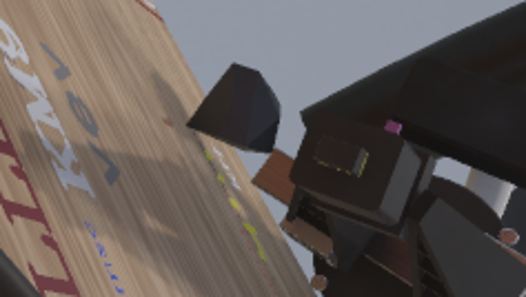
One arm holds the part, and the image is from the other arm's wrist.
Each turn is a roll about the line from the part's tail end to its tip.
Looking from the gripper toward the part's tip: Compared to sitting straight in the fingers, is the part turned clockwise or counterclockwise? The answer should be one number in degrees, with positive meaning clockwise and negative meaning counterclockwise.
13

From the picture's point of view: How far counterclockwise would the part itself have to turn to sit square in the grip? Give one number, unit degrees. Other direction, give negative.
-13

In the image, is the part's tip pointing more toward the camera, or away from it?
toward

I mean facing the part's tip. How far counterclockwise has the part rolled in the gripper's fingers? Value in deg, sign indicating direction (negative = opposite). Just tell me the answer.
13

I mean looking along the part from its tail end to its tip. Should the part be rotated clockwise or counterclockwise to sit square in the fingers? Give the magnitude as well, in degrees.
counterclockwise, 13°
